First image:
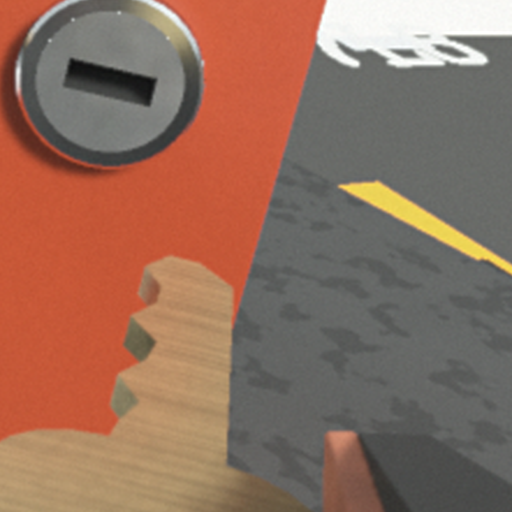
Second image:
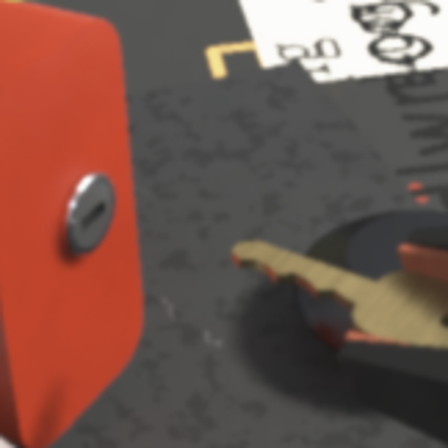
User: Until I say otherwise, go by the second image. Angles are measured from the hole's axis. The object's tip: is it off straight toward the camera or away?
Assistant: Away, by 3°.

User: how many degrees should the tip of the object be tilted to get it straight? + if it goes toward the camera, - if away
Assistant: +3°

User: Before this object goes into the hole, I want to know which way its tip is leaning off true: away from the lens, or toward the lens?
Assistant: Away from the lens

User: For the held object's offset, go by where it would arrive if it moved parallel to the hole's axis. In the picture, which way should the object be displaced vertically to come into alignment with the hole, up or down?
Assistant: Down

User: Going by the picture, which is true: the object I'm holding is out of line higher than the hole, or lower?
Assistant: higher

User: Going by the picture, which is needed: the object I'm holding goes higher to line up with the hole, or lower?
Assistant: lower

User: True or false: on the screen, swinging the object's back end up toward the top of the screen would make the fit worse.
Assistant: False

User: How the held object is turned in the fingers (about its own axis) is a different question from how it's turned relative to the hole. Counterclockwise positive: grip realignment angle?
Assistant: +13°

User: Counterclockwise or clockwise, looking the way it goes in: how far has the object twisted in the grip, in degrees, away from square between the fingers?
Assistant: clockwise, 13 degrees

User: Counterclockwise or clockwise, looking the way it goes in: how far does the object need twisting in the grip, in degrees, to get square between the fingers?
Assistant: counterclockwise, 13 degrees

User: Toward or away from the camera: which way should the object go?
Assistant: Toward the camera
